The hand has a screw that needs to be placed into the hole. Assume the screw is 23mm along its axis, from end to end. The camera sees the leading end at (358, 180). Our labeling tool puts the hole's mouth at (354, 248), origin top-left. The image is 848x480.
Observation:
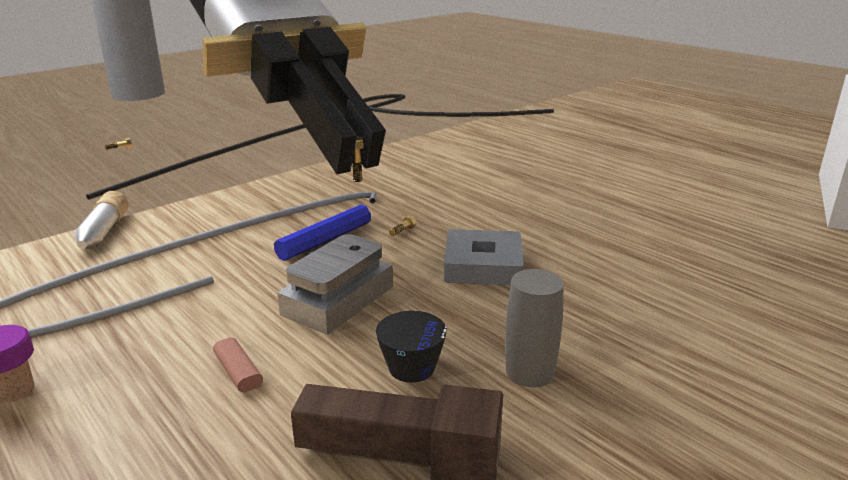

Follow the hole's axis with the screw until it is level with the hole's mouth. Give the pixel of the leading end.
(361, 254)
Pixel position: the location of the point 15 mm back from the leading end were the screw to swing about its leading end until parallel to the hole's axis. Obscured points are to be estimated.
(356, 152)
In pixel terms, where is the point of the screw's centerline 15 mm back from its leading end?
(356, 152)
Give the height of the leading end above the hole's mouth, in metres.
0.0420 m
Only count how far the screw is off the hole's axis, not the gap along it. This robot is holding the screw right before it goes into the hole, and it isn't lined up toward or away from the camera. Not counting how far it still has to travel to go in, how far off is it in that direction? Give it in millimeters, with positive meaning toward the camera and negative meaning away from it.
+7.6 mm
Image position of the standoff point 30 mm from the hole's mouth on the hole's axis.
(352, 197)
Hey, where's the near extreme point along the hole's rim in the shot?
(355, 250)
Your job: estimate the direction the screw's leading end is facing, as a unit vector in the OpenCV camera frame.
[0.01, 0.89, 0.45]
